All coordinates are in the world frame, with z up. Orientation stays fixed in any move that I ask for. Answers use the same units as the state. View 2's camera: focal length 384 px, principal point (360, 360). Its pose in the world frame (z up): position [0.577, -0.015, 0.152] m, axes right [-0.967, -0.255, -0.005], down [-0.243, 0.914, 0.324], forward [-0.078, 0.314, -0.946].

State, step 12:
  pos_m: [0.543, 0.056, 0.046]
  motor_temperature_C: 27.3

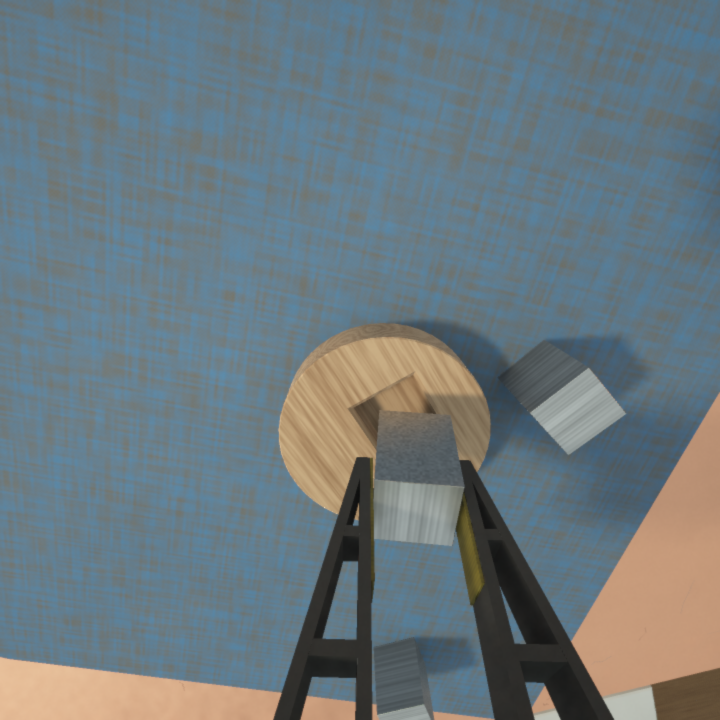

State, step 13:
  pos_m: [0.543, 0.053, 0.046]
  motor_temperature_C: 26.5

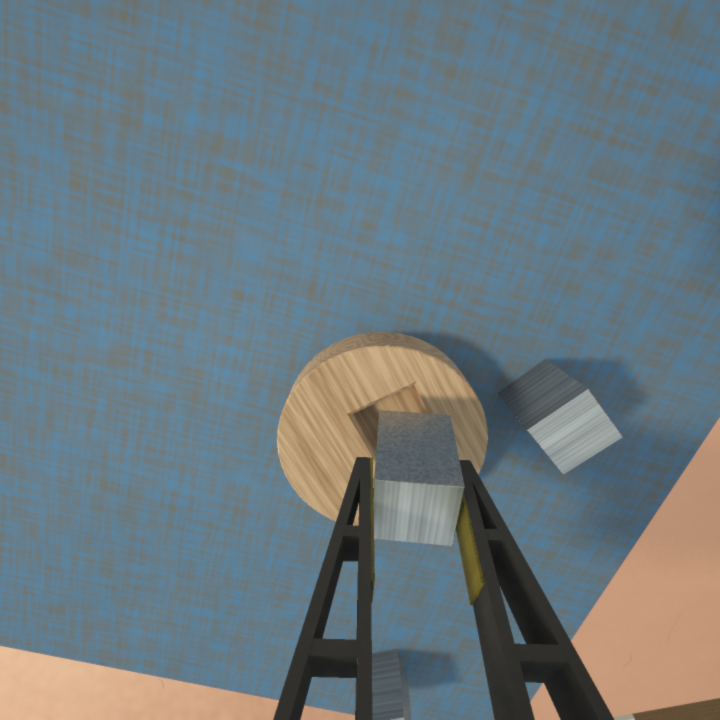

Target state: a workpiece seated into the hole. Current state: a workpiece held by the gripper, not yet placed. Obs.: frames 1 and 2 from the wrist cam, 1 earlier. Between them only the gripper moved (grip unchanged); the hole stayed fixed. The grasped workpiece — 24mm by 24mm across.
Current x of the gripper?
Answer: 0.543 m
